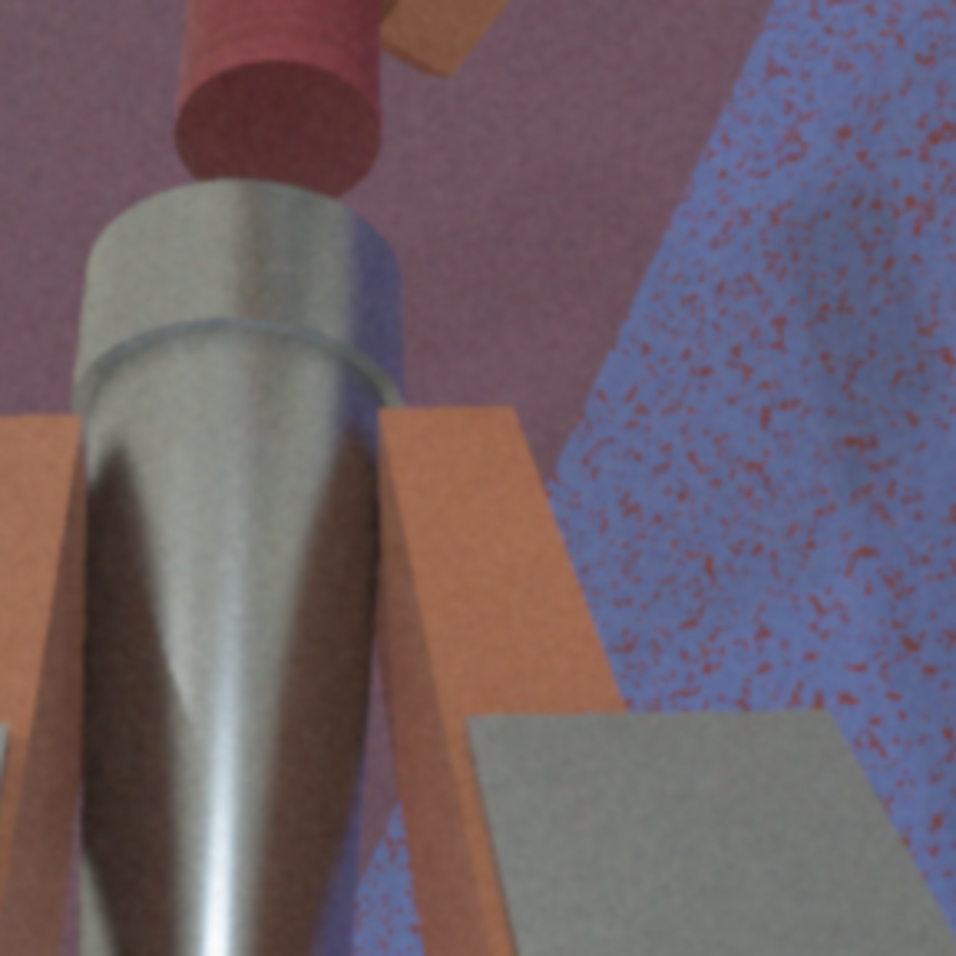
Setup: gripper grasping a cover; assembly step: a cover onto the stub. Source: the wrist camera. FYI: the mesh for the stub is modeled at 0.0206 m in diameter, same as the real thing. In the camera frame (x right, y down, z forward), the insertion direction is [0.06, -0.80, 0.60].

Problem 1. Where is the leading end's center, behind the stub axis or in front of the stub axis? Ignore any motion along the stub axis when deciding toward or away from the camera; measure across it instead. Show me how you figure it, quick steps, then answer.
Leading end at [243, 286], stub at [277, 139]
Gap along the axis ≈ 17.1 mm
Pushed straight on, it lands at [251, 157]
Its miss has a component of 20.1 px away from the viewer
Scale that way ≈ 7.22 px/mm
Offset = 20.1 / 7.22 = 2.8 mm
=> behind
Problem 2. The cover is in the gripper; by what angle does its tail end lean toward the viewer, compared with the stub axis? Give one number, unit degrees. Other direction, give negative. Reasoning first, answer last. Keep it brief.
If it were straight, the cover would be seen about 49° from end-on
It's seen about 50° from end-on
Its tail end leans 50 - 49 = 1° away from the viewer, so its leading end points toward the viewer
=> -1
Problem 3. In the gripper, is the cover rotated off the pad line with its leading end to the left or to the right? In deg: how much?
3° right
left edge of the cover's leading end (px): [87, 279]
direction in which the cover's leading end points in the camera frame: [0.05, -0.81, 0.58]
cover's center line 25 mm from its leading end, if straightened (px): [230, 508]
